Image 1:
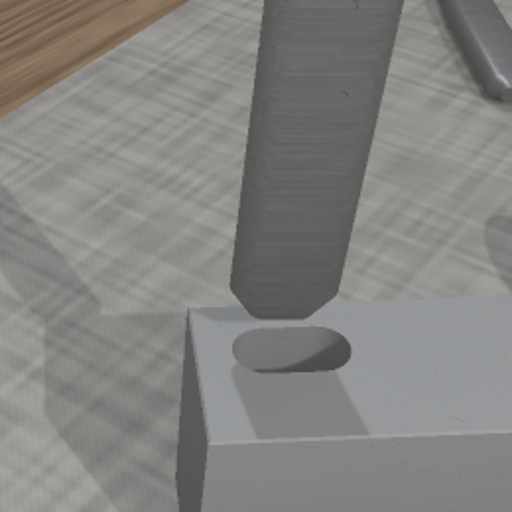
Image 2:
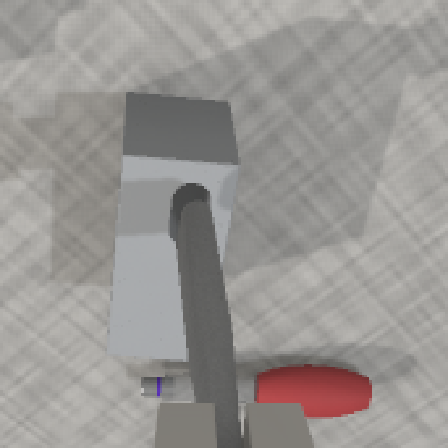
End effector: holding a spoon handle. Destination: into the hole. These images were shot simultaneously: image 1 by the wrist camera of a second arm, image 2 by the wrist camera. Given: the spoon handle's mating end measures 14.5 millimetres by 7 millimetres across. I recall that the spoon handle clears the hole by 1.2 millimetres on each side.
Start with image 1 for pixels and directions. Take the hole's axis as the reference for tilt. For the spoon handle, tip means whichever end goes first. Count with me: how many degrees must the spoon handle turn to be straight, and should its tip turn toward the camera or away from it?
2.2 degrees, away from the camera.
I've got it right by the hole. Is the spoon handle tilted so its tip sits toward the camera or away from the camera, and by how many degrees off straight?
Tip toward the camera, 2.2°
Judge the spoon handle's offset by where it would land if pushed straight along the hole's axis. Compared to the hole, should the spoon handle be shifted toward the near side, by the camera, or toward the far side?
Toward the far side, 0.6 mm.
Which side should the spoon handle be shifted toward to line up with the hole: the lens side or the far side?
the far side
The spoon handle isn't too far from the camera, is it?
No, it isn't.
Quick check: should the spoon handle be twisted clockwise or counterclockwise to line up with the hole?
counterclockwise
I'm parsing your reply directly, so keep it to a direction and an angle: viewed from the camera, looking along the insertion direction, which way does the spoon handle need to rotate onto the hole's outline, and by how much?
counterclockwise 2.9°
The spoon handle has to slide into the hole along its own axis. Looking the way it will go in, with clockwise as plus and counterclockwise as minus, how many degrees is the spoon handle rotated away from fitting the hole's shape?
+2.9°
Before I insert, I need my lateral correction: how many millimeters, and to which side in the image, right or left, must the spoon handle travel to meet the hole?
2.6 mm, right
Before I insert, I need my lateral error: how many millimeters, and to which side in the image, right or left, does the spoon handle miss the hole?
2.6 mm, left
